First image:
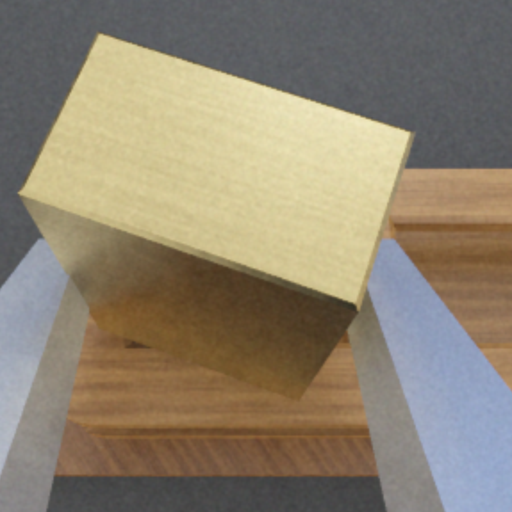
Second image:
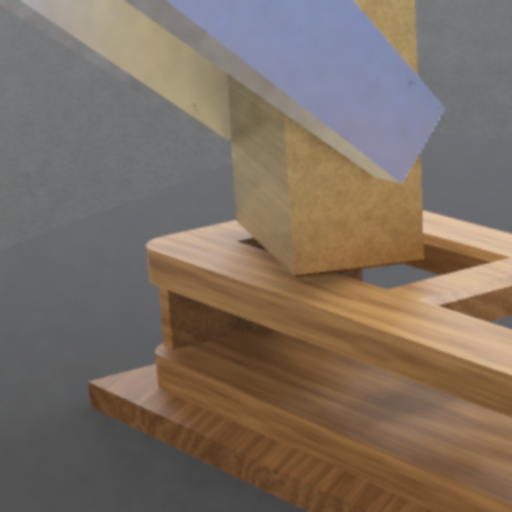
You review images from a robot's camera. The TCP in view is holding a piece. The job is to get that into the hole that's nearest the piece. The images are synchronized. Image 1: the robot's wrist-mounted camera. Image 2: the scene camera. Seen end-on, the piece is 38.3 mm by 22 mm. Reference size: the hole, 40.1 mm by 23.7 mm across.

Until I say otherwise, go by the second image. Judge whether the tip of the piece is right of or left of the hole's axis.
left
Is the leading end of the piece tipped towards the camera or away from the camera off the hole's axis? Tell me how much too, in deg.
0 deg
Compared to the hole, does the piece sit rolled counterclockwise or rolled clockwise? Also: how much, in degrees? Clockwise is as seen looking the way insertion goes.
clockwise, 20 deg
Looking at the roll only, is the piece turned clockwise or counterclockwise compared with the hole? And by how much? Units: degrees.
clockwise, 20 deg
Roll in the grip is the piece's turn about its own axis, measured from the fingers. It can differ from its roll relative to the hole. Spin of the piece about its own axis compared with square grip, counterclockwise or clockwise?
clockwise
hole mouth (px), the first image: [239, 279]
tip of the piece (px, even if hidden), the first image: [218, 309]
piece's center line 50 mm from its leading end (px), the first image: [219, 209]
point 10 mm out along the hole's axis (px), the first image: [241, 263]
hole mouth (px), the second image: [370, 249]
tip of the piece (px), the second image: [326, 242]
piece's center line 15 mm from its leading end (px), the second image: [321, 156]
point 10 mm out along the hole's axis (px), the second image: [368, 192]
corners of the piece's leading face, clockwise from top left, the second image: [240, 224], [352, 211], [419, 262], [296, 277]
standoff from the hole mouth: 1.6 mm
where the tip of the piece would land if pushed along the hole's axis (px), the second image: [326, 251]
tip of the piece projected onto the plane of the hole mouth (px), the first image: [218, 311]
